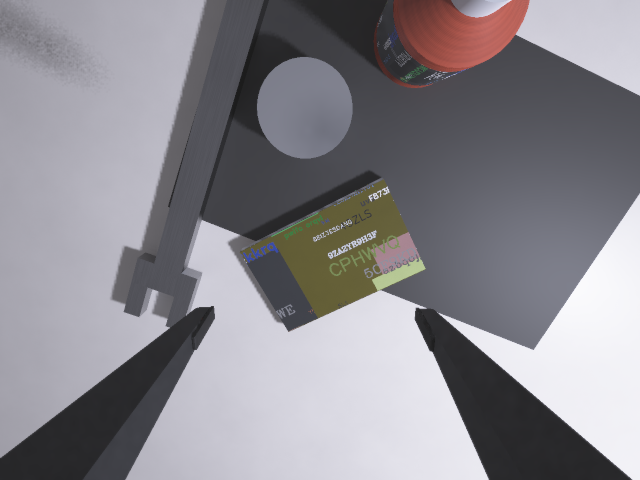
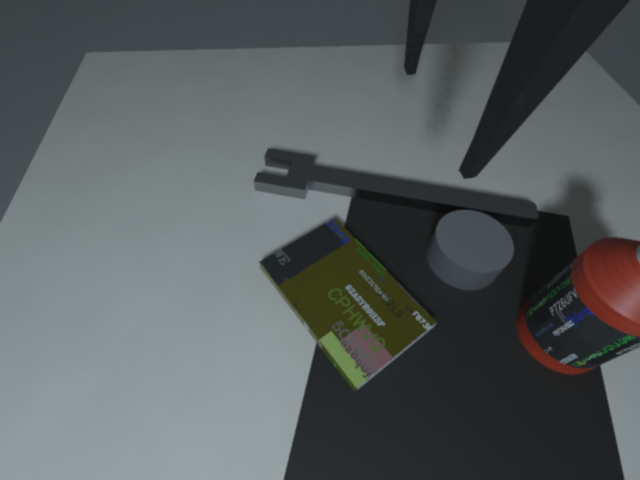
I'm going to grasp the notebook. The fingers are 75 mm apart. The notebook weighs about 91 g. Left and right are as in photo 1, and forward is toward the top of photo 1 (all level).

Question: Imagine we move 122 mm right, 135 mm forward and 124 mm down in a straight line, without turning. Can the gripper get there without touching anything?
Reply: No
